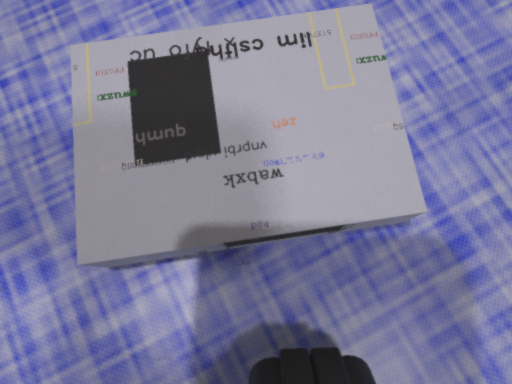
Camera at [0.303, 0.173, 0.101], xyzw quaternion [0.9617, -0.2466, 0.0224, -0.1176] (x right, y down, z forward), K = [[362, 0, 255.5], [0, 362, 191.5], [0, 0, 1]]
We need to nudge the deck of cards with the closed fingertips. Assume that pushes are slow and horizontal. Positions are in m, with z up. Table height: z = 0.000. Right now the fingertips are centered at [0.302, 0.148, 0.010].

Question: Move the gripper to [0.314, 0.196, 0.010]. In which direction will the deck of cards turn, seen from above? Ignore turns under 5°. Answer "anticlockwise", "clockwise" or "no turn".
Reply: no turn
